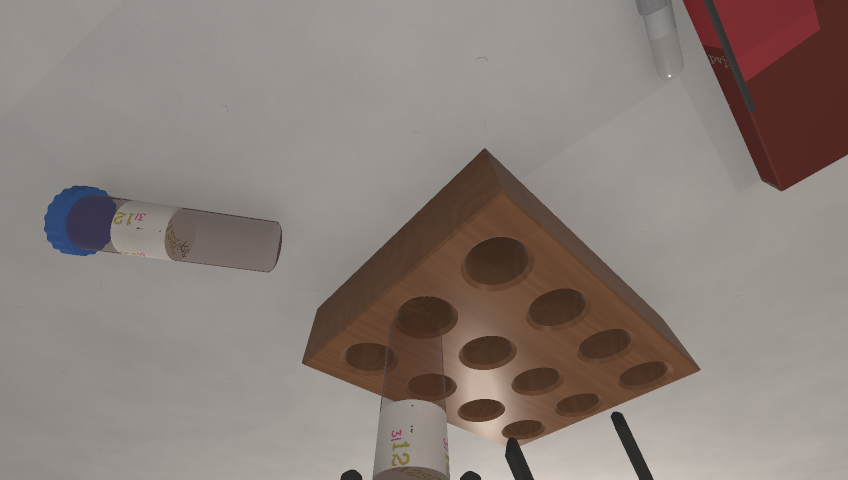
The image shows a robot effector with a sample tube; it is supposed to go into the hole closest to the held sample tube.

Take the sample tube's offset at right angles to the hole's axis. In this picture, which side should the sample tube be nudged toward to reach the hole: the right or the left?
It should be nudged toward the right.

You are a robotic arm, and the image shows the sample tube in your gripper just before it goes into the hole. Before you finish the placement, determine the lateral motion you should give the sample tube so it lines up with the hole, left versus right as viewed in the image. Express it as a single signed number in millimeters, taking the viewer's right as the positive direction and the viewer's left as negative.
+5.1 mm

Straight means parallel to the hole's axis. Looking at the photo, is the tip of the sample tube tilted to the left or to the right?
To the right.

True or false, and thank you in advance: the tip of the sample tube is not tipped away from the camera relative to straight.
False

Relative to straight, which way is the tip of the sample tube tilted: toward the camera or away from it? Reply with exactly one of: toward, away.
away

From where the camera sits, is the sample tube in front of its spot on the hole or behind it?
behind
